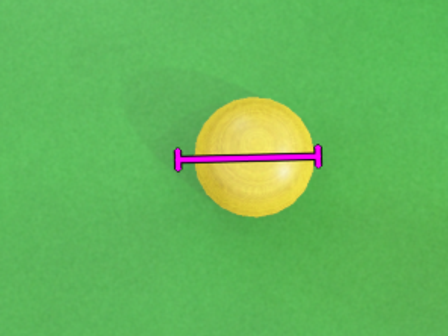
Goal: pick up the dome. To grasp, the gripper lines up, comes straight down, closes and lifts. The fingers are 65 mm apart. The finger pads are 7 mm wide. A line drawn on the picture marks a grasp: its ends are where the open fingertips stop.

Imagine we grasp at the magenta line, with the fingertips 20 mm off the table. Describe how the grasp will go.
It slips out of the fingers as they lift.
